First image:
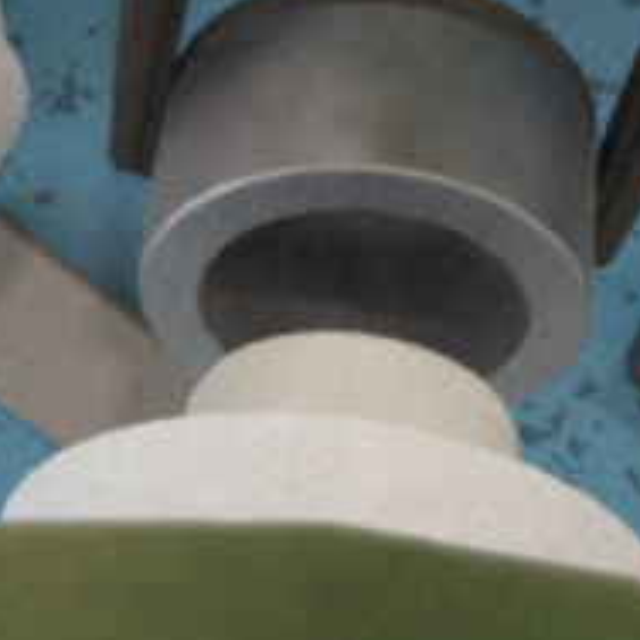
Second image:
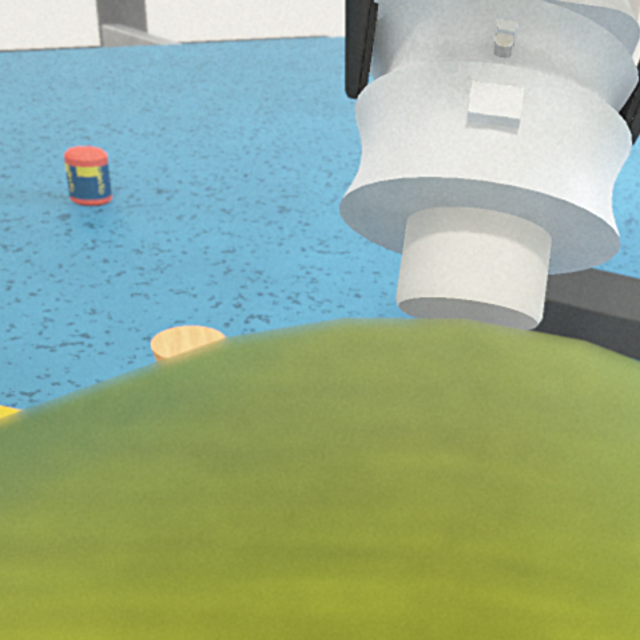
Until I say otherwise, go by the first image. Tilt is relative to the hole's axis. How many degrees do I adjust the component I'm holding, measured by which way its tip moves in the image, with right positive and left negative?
-2.2°
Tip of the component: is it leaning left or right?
Right.
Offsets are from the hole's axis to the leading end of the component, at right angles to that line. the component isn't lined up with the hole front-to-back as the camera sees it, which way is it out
forward, toward the camera
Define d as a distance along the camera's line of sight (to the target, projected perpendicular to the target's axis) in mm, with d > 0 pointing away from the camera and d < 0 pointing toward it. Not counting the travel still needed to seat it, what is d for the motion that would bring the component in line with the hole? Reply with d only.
2
